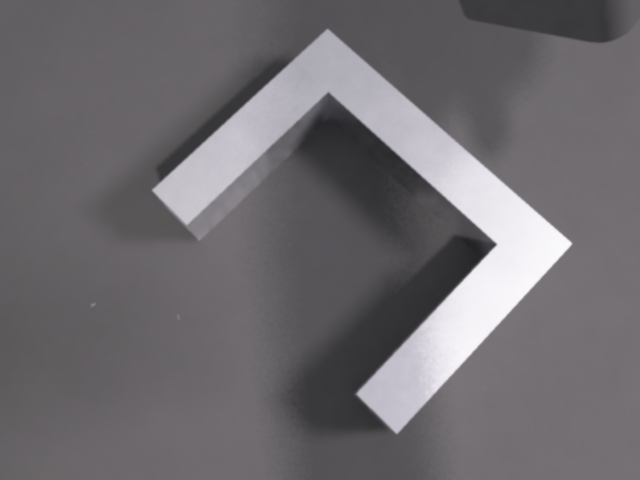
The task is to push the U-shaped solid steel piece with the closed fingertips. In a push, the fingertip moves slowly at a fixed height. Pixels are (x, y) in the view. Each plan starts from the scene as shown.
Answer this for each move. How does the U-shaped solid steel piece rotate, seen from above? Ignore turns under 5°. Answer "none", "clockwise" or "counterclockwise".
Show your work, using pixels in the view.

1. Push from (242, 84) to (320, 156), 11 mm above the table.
Center of mass: (378, 204)
Looking along the push, its line passes 1 mm right of the center of mass.
That leaves almost no lever to turn it.
Answer: none

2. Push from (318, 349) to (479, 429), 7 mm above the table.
Center of mass: (378, 204)
Looking along the push, its line passes 77 mm right of the center of mass.
Pushing on the right turns it counterclockwise.
Answer: counterclockwise

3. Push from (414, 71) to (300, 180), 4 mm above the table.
Center of mass: (378, 204)
Looking along the push, its line passes 40 mm right of the center of mass.
Pushing on the right turns it counterclockwise.
Answer: counterclockwise

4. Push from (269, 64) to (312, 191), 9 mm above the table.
Center of mass: (378, 204)
Looking along the push, its line passes 29 mm right of the center of mass.
Pushing on the right turns it counterclockwise.
Answer: counterclockwise

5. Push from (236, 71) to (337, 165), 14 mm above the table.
Center of mass: (378, 204)
Looking along the push, its line passes 1 mm left of the center of mass.
That leaves almost no lever to turn it.
Answer: none
